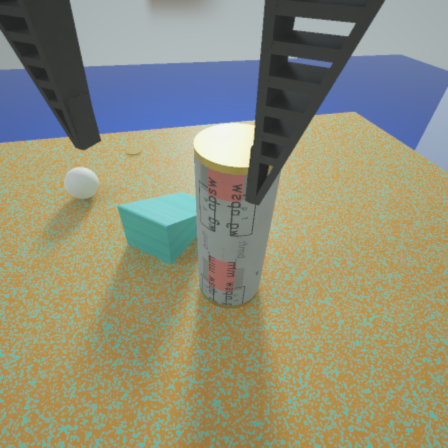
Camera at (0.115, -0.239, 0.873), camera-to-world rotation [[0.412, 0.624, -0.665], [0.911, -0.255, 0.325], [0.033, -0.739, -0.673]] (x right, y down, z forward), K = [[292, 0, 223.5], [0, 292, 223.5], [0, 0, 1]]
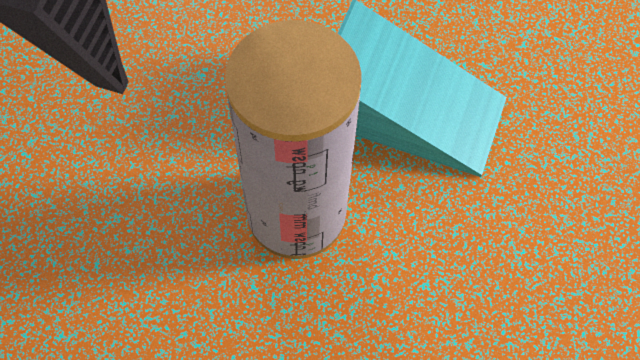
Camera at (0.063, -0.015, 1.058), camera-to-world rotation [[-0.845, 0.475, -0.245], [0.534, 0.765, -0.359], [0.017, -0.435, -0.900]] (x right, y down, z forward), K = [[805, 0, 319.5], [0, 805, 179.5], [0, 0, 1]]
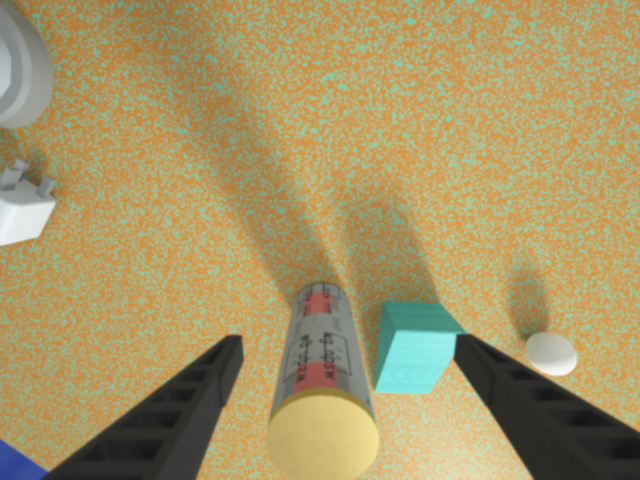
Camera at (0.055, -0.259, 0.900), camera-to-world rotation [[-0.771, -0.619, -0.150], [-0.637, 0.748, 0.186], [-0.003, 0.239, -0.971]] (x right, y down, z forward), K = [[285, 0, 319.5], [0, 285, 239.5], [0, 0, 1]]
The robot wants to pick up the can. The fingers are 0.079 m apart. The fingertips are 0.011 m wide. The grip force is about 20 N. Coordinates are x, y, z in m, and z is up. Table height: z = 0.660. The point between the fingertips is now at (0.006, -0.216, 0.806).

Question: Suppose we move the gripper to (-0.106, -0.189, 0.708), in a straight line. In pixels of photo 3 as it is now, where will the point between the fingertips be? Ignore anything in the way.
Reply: (422, 374)

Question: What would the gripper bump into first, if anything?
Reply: The can
